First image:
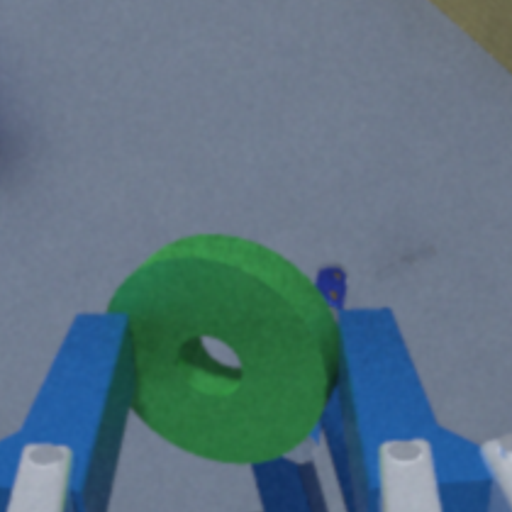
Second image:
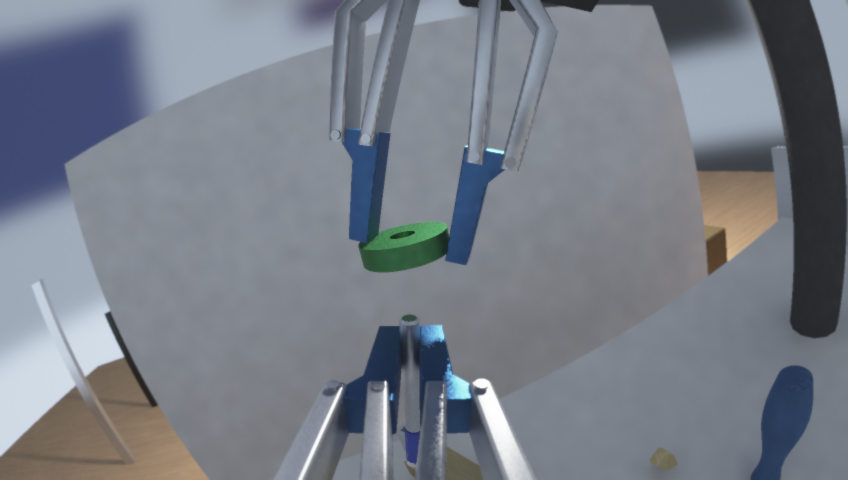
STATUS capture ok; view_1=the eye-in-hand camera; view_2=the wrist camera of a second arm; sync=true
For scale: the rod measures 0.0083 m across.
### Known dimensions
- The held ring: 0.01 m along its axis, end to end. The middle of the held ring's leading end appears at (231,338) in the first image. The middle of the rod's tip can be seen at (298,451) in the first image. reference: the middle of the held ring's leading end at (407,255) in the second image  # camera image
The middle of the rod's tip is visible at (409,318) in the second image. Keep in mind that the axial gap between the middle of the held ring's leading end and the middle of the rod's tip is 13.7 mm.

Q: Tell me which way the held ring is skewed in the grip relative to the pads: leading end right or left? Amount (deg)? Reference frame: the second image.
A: Right, 20°
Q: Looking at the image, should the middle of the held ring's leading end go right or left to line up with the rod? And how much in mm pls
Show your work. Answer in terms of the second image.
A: Leading end at (407,255), rod at (409,318)
Gap along the axis ≈ 13.7 mm
Pushed straight on, it lands at (407,281)
Its miss has a component of 0.1 px left
Scale that way ≈ 2.24 px/mm
Offset = 0.1 / 2.24 = 0.0 mm
Final answer: 0.0 mm
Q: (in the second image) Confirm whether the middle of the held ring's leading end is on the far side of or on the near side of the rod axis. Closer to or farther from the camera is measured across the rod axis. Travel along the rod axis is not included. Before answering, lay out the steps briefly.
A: The second image: leading end at (407,255), rod at (409,318)
The first image: leading end at (231,338), rod at (298,451)
Let g be the gap along the axis, d the offset away from the second image's camera, and s the offset to the right in the second image
s ≈ -0.1 mm
In the second image it looks 29.9 mm out along the axis: 0.88 g + 0.48 d = 29.9
In the first image it looks -18.2 mm out along the axis: 0.61 g - 0.71 d - 0.35 s = -18.2
Solving: g = 13.6 mm, d = 37.4 mm
Final answer: Far side
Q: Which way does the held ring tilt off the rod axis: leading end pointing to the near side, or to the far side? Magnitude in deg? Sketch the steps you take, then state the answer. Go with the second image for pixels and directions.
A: Leading end at (407,255)
10 mm back along its center line: (402,235)
If it were straight, that would be at (406,235)
The difference has a component of 0.3 px to the far side
At about 0.59 px/mm, that's 0.3 / 0.59 = 0.5 mm
Its back end leans asin(0.5 / 10) = 3° that way, so its leading end points to the near side
Final answer: Near side, 3°
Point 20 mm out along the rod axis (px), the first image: (286,509)
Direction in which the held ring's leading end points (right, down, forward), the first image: [0.33, -0.25, 0.91]
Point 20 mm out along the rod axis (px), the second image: (407,271)
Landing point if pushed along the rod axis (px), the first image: (243,305)
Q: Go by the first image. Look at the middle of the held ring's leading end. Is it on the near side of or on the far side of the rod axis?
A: Near side
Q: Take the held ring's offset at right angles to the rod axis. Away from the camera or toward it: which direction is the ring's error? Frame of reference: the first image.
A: Toward the camera.
